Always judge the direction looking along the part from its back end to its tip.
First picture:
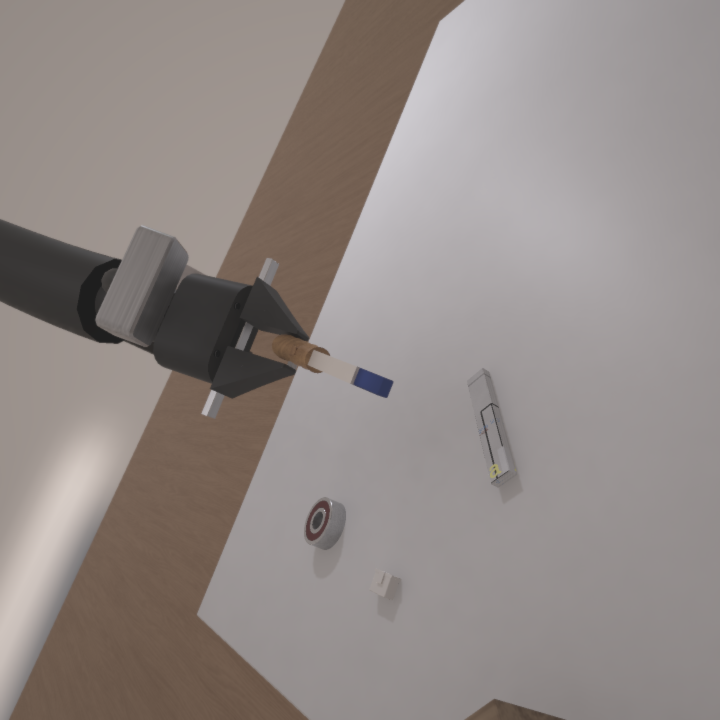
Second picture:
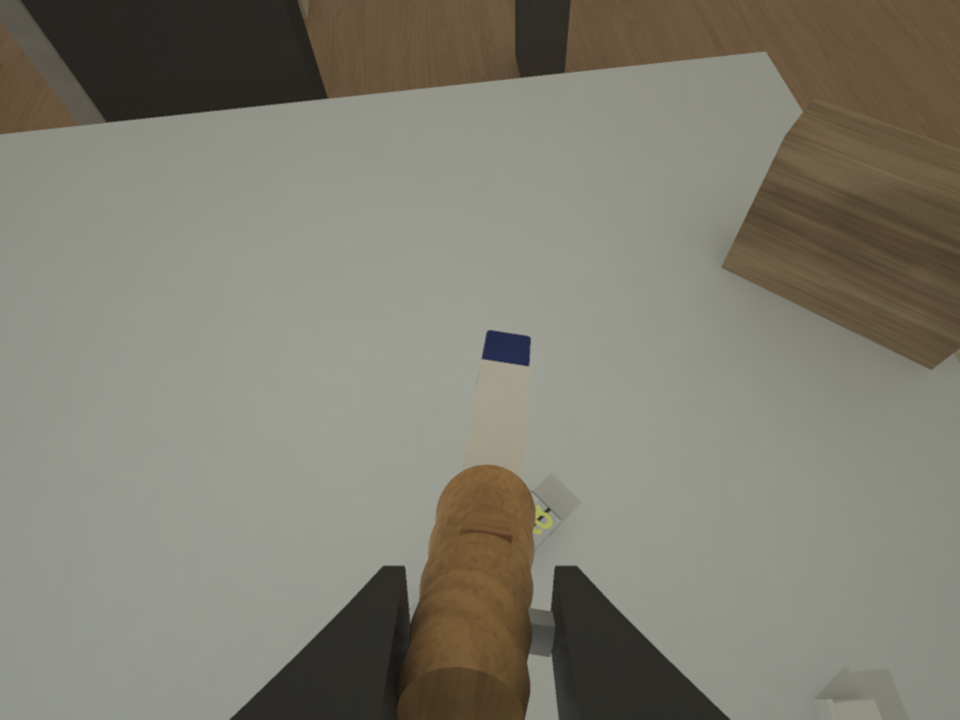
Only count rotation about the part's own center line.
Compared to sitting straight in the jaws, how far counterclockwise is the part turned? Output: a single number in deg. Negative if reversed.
-7

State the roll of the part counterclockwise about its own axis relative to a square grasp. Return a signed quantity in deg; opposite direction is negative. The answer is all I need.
-7
